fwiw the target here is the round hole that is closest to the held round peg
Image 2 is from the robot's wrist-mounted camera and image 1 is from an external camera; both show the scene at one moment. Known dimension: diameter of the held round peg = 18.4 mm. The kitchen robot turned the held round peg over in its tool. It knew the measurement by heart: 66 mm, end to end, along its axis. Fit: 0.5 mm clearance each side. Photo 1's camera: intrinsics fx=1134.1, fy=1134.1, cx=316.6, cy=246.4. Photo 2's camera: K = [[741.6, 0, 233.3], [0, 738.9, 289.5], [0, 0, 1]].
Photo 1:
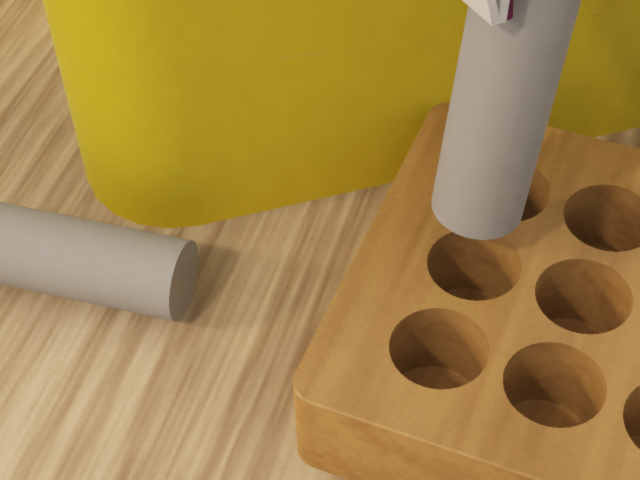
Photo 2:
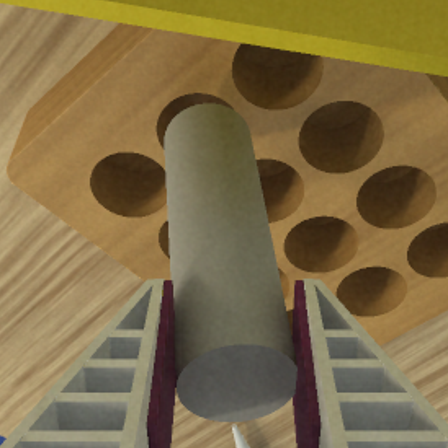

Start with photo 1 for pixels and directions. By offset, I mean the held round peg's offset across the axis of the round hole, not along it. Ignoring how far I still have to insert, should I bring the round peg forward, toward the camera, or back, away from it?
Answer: I should bring it forward.
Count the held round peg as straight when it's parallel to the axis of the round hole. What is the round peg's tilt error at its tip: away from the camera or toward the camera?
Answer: The tip is off by 3° toward the camera.
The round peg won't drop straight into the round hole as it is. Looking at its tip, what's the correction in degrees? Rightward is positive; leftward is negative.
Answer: +4°
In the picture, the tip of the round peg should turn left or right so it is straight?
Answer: right
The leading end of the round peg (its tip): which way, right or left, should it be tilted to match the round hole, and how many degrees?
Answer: Right, 4°
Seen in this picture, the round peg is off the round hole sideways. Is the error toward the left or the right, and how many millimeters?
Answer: Toward the left, 0.9 mm
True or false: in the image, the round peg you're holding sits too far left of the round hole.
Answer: True
